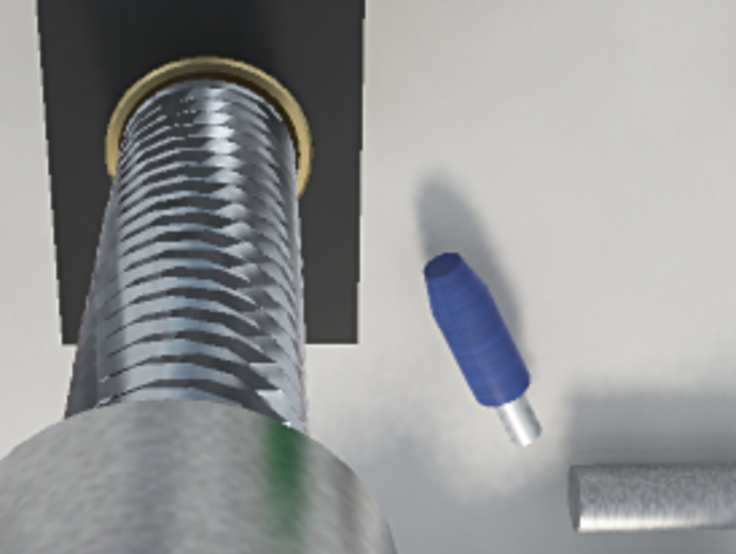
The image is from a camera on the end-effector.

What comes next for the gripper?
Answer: It's lined up and straight, so slide it straight in.
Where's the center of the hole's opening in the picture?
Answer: (208, 155)
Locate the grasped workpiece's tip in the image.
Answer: (207, 155)
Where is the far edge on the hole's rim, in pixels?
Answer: (201, 235)
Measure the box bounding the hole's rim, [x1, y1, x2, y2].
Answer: [117, 71, 299, 235]
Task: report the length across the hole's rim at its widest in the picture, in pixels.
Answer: 183
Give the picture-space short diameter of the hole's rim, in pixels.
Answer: 164
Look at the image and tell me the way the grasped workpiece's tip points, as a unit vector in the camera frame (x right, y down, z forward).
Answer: [0.00, -0.40, 0.92]
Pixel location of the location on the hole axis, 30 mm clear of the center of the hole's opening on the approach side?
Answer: (196, 296)
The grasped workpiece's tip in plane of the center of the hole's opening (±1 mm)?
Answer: yes
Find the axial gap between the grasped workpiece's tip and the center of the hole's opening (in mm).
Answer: 0.2
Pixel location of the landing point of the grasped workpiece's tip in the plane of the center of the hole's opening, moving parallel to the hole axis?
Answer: (207, 154)
